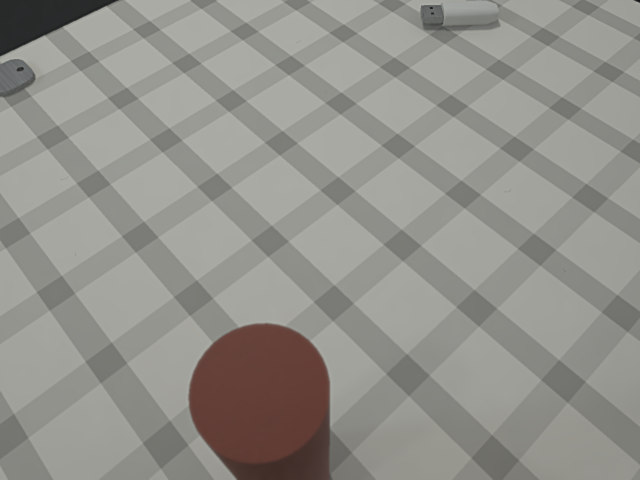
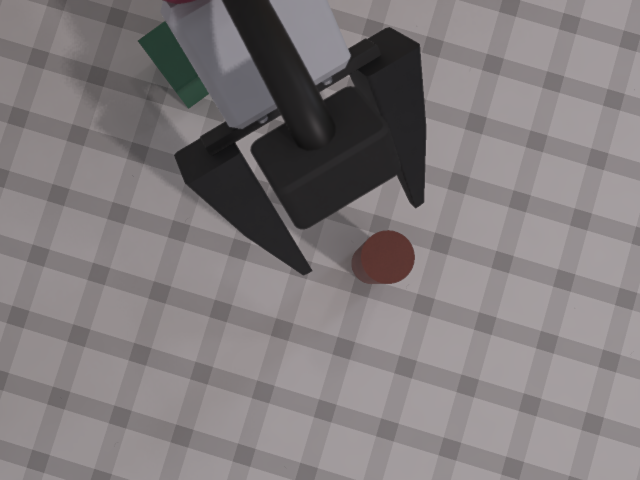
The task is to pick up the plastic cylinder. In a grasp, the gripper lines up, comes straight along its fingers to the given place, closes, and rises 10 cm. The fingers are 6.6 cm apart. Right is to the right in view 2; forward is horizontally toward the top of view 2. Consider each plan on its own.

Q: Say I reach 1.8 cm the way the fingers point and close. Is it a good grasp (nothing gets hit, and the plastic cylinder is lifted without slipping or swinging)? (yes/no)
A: yes

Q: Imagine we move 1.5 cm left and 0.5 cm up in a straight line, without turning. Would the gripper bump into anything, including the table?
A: No

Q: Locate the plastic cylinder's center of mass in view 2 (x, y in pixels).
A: (378, 260)

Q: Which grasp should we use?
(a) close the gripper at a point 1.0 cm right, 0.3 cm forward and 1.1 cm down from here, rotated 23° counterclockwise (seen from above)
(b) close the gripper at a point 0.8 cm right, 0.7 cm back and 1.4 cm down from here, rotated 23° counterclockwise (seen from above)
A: (b)

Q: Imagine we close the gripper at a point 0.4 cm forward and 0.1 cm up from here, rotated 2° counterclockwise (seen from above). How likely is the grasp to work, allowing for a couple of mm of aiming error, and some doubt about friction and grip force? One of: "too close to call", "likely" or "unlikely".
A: unlikely

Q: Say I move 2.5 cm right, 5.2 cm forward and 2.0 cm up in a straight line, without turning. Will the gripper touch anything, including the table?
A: No.

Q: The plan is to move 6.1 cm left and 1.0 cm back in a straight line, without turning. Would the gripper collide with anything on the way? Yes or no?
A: No

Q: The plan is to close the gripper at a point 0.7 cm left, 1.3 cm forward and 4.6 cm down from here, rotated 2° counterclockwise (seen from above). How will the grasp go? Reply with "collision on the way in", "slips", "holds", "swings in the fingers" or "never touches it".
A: never touches it

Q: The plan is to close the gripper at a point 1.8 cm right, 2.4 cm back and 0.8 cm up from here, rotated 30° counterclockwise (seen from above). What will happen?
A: It's held firmly, and lifts cleanly.

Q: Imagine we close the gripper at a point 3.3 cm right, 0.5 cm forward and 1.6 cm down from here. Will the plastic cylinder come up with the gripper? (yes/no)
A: no

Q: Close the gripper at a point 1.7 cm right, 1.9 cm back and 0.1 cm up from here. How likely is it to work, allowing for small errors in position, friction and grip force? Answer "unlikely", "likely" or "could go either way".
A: likely

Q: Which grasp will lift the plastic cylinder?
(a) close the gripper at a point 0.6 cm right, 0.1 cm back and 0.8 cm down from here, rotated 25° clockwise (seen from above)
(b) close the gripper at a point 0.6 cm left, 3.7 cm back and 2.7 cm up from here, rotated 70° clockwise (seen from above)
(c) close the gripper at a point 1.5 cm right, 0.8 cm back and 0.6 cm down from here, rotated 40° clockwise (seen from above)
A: (c)
